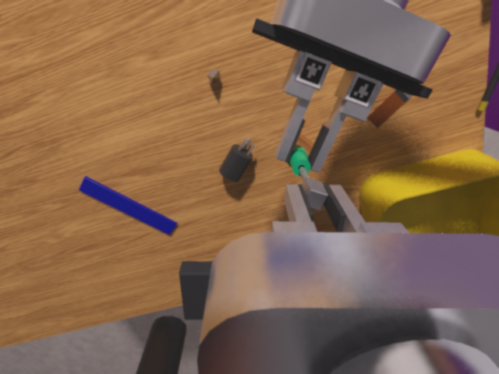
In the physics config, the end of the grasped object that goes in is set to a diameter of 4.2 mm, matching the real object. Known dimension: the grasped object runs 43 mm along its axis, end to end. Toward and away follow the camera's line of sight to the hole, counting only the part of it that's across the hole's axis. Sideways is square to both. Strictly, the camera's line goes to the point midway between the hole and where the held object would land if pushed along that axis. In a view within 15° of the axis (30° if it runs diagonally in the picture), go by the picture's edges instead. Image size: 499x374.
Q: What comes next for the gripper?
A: It's lined up and straight, so slide it straight in.
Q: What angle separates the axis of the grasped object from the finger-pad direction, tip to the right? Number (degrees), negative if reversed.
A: 0.4
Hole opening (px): [301, 168]
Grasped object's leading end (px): [301, 168]
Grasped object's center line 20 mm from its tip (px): [307, 181]
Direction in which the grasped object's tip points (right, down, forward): [0.00, -0.45, 0.89]
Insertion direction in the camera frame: [-0.01, -0.45, 0.89]
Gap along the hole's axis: 1 mm
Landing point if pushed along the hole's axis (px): [301, 167]
